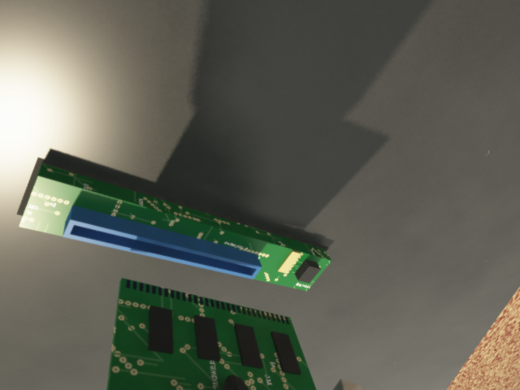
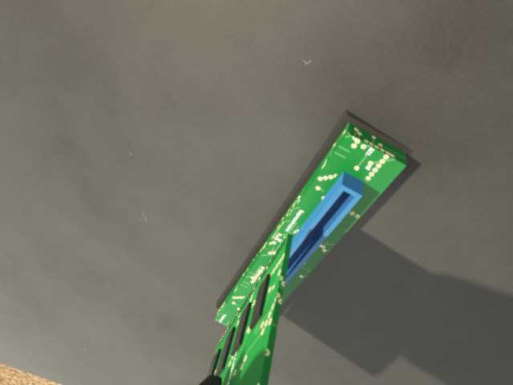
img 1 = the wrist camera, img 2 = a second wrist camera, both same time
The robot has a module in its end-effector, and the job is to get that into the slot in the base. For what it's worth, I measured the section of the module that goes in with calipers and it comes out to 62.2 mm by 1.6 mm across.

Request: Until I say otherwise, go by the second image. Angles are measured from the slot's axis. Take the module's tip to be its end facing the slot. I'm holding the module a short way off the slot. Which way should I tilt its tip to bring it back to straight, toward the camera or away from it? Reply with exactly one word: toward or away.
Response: toward

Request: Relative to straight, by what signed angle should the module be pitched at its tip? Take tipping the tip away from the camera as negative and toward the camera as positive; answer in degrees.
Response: +5°

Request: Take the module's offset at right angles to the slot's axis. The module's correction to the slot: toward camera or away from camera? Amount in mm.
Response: Toward camera, 13.8 mm.

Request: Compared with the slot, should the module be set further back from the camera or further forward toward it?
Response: Further forward

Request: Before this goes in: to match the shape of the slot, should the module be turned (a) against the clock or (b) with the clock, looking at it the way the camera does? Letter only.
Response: b

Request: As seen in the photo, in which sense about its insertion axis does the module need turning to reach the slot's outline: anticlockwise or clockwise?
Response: clockwise
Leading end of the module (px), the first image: [212, 300]
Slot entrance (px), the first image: [174, 253]
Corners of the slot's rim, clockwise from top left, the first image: [73, 224], [256, 269], [251, 275], [69, 234]
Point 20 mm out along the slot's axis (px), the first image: [182, 300]
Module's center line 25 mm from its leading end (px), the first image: [223, 364]
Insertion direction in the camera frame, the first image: [-0.28, -0.56, 0.78]
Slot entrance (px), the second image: [297, 257]
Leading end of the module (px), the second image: [250, 295]
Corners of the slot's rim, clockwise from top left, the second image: [343, 190], [354, 196], [263, 305], [255, 301]
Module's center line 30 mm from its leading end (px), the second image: [229, 376]
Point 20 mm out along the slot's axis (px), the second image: [285, 305]
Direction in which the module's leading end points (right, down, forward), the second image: [0.18, -0.53, 0.83]
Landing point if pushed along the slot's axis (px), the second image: [258, 272]
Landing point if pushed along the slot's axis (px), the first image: [207, 278]
